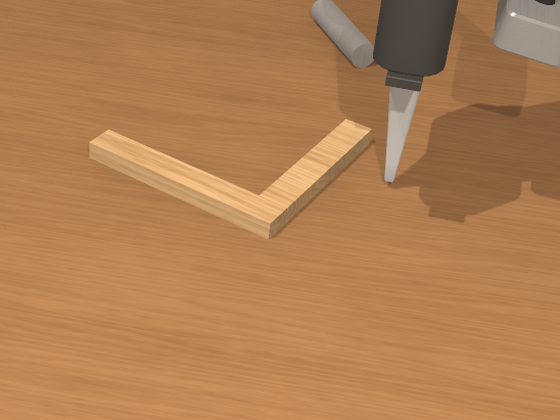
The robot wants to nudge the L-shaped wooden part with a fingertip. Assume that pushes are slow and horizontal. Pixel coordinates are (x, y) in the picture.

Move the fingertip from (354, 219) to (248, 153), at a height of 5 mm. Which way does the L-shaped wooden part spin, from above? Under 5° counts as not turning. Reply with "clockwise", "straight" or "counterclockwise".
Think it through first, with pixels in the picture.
In the picture, it goes mostly left.
The center of mass is at (245, 175).
The push's line passes above the center of mass.
Pushing left, above the center of mass, turns it counterclockwise.
Answer: counterclockwise
